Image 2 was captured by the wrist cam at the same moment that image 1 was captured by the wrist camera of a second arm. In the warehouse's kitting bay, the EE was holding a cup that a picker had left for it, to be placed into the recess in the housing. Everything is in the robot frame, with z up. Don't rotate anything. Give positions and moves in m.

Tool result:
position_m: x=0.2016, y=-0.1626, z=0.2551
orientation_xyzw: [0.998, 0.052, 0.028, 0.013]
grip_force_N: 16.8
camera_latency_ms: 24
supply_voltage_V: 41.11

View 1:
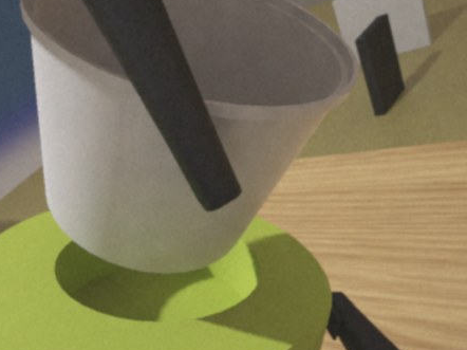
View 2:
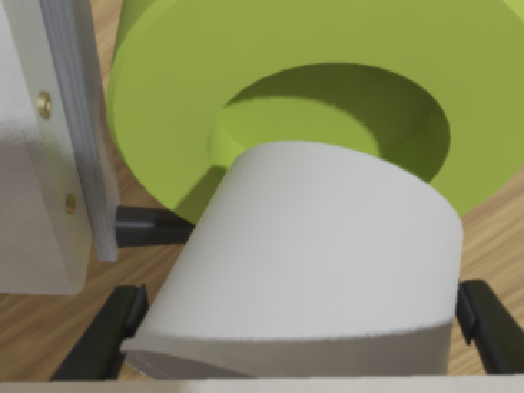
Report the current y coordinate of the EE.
-0.1626 m

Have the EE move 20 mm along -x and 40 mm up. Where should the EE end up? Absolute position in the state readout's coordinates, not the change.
x=0.1816, y=-0.1626, z=0.2951
